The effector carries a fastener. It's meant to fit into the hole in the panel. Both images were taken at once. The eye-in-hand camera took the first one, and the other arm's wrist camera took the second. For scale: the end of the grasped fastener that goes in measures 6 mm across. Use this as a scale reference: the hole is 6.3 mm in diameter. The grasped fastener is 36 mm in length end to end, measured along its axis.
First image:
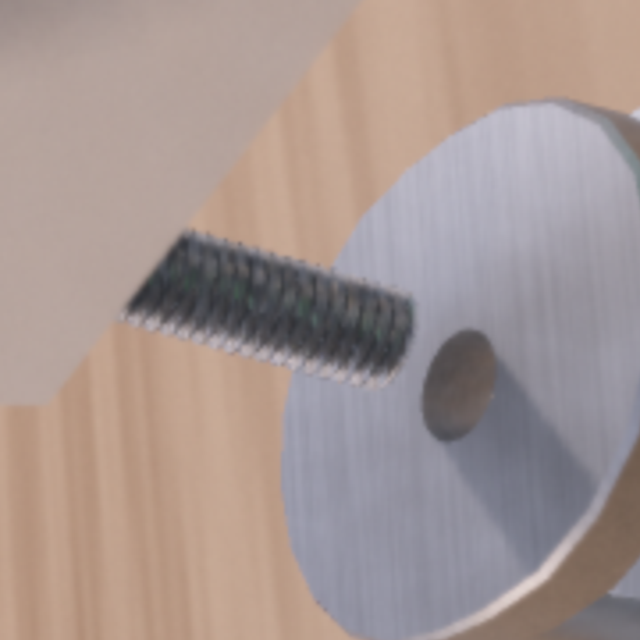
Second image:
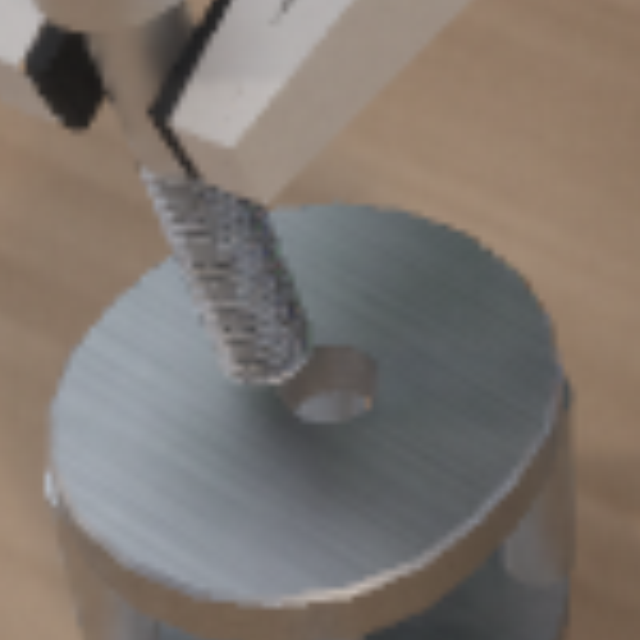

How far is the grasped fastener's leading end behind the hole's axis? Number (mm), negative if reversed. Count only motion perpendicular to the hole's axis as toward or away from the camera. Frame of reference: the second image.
0.9
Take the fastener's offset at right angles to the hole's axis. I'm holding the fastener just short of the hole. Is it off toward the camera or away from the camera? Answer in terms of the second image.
It's off away from the camera.
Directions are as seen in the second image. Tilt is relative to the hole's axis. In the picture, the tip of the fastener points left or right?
right
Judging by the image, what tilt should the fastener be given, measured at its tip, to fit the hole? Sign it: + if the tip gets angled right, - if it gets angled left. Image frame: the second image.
-9°
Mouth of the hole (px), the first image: (457, 385)
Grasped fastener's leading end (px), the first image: (391, 341)
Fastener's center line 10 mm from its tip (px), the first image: (229, 296)
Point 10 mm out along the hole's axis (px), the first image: (304, 356)
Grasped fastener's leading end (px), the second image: (267, 351)
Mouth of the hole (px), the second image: (329, 383)
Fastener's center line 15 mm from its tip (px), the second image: (200, 182)
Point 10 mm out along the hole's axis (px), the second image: (316, 275)
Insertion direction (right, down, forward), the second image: [-0.05, 0.67, 0.74]
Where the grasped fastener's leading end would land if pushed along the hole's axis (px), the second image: (271, 379)
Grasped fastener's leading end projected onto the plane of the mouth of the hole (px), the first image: (432, 350)
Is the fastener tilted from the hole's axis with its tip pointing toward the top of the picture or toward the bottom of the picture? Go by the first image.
Down
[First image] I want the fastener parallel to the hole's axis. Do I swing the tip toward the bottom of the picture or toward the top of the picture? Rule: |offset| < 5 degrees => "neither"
neither
